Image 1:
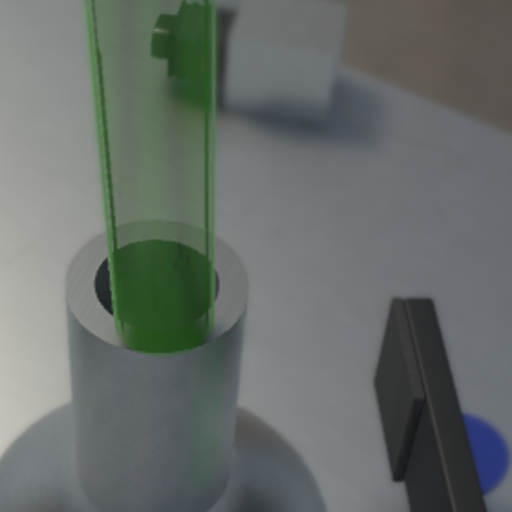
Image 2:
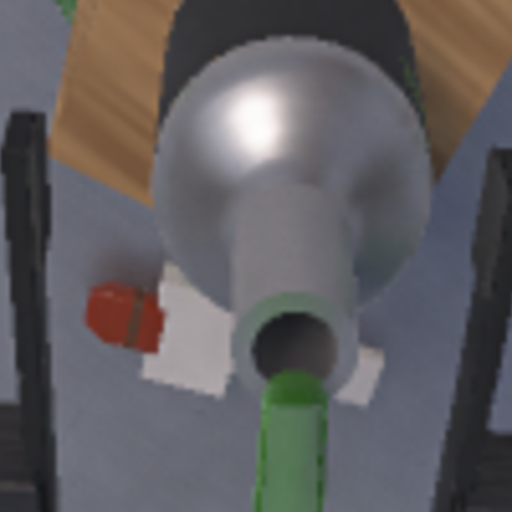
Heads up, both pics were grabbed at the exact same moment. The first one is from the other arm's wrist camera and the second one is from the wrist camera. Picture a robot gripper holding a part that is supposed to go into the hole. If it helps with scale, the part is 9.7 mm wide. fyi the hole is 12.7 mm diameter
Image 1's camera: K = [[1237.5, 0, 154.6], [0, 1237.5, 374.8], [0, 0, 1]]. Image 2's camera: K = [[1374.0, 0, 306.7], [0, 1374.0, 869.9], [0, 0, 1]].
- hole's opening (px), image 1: (157, 283)
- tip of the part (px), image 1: (164, 318)
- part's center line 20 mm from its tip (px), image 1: (157, 163)
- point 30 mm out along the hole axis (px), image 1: (162, 29)
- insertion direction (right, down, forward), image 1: [-0.01, 0.64, 0.77]
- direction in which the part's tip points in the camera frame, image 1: [0.03, 0.61, 0.79]
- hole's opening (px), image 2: (295, 351)
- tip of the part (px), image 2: (295, 399)
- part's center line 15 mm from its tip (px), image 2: (291, 463)
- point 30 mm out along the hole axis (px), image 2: (297, 479)
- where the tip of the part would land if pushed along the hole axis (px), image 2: (295, 391)
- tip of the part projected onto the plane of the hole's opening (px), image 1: (163, 331)
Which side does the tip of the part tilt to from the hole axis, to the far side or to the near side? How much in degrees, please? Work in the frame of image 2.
near side, 1.7 degrees
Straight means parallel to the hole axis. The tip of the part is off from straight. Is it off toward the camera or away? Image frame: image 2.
toward
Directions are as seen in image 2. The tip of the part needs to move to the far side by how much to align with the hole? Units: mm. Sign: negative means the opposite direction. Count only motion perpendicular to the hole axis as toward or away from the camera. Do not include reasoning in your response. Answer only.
-7
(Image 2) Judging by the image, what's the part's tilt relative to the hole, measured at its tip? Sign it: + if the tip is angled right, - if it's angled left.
3.0°
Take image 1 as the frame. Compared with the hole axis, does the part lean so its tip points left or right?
right
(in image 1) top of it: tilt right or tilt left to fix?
right
